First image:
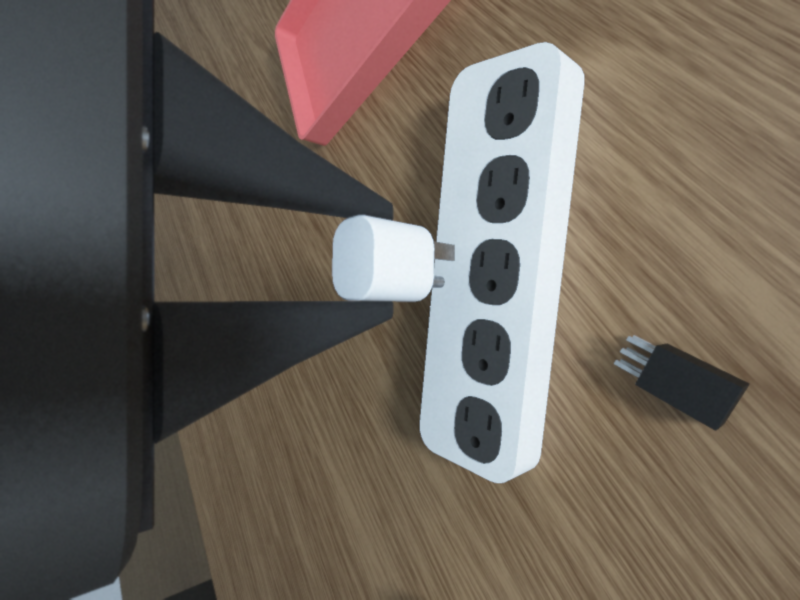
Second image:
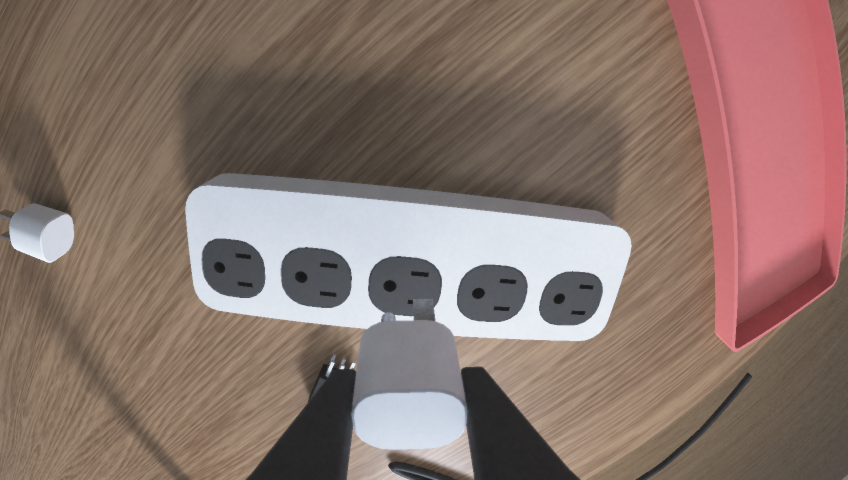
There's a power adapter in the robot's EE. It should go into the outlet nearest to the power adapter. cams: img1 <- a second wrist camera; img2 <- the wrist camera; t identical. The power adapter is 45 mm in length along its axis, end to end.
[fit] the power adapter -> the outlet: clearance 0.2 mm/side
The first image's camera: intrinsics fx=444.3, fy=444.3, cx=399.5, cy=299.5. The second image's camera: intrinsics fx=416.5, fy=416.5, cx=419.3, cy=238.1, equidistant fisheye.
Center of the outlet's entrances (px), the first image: (492, 272)
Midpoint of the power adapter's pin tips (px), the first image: (441, 267)
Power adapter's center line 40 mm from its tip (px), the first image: (364, 259)
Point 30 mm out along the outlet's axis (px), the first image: (447, 268)
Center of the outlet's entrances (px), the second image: (404, 287)
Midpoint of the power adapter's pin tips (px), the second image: (406, 317)
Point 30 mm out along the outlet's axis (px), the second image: (404, 331)
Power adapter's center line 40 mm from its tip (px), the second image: (409, 408)
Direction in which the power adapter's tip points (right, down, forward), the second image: [-0.04, -0.41, 0.91]
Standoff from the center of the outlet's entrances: 29 mm
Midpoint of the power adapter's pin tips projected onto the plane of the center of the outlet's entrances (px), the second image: (406, 276)
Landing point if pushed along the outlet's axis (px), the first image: (484, 270)
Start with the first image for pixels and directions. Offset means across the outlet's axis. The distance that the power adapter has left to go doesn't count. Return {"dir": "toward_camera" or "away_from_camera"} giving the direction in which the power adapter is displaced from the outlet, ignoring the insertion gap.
{"dir": "away_from_camera"}
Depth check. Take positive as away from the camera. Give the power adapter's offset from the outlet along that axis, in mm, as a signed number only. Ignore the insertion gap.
+5
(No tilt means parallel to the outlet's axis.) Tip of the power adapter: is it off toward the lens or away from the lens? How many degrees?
Away from the lens, 2°
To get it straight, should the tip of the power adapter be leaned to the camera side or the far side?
Lean it 2° to the camera side.
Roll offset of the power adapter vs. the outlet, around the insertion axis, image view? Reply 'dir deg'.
ccw 7
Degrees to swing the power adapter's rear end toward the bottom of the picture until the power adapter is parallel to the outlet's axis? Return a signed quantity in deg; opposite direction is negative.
1
